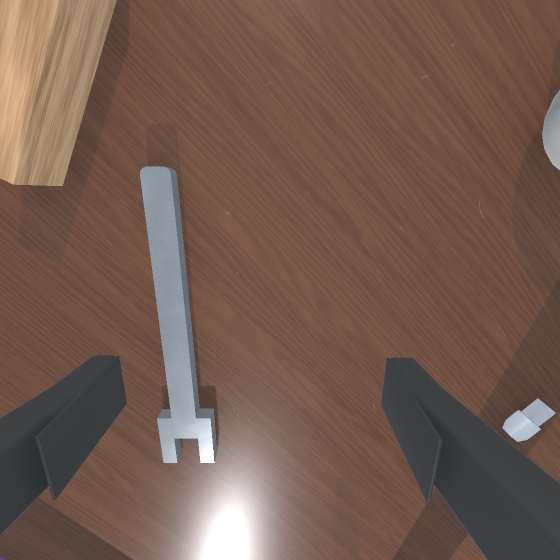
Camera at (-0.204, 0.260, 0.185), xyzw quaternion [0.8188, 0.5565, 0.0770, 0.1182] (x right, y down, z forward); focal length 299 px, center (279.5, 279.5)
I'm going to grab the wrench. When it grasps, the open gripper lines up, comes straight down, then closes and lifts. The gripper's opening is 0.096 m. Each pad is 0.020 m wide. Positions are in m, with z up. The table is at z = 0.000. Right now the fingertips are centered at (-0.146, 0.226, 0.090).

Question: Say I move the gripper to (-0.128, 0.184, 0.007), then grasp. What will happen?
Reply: It's held firmly, and lifts cleanly.
